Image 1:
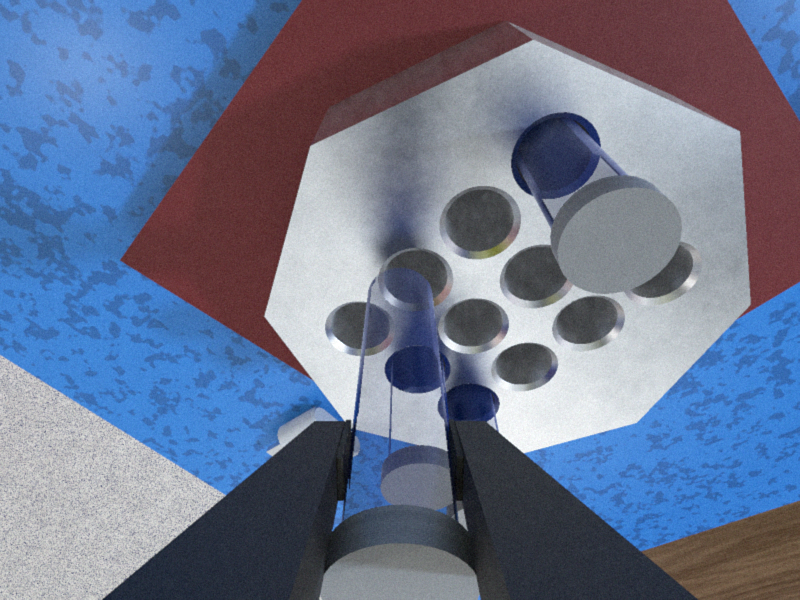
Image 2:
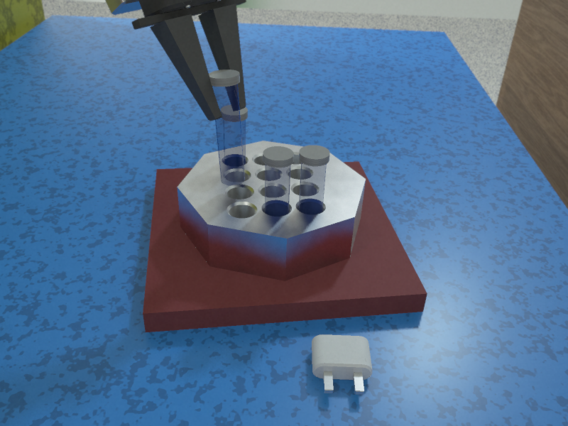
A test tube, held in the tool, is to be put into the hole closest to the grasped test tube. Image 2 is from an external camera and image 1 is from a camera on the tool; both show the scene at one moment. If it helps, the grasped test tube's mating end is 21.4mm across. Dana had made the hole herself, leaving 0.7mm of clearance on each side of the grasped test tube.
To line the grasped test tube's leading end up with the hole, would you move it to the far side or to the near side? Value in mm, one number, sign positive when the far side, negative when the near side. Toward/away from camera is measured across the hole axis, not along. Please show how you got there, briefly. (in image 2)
Image 2: leading end at (233, 180), hole at (239, 191)
Image 1: leading end at (400, 295), hole at (415, 281)
Let g be the gap along the axis, d the offset away from image 2's camera, and s the offset to the right in image 2
s ≈ -5.6 mm
In image 2 it looks 9.7 mm out along the axis: 0.85 g + 0.52 d = 9.7
In image 1 it looks 4.5 mm out along the axis: 0.54 g - 0.55 d + 0.63 s = 4.5
Solving: g = 12.7 mm, d = -2.1 mm
Final answer: 2.1
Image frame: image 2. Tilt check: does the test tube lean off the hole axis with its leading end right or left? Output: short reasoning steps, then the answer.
Leading end at (233, 180)
50 mm back along its center line: (228, 128)
If it were straight, that would be at (232, 130)
The difference has a component of 3.6 px left
At about 1.18 px/mm, that's 3.6 / 1.18 = 3.1 mm
Its tail end leans asin(3.1 / 50) = 4° that way, so its leading end points right
Final answer: Right
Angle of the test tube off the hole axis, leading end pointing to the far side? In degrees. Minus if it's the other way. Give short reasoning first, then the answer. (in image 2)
If it were straight, the test tube would be seen about 60° from end-on
It's seen about 64° from end-on
Its tail end leans 64 - 60 = 4° to the far side, so its leading end points to the near side
Final answer: -4
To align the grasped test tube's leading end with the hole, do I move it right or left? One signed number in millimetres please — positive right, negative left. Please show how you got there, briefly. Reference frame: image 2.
Leading end at (233, 180), hole at (239, 191)
Gap along the axis ≈ 12.7 mm
Pushed straight in, it lands at (233, 192)
Its miss has a component of 6.2 px left
Scale that way ≈ 1.1 px/mm
Offset = 6.2 / 1.1 = 5.6 mm
Final answer: 5.6
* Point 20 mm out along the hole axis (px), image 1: (416, 314)
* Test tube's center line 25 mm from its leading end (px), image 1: (400, 338)
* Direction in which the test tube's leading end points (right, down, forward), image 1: [0.00, -0.50, 0.87]
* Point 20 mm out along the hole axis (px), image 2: (239, 172)
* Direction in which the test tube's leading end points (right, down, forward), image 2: [0.03, 0.87, 0.50]
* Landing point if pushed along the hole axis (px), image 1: (400, 274)
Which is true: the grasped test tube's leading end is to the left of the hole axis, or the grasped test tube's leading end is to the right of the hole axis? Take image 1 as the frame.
Left
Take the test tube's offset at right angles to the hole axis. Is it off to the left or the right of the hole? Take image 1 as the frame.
left
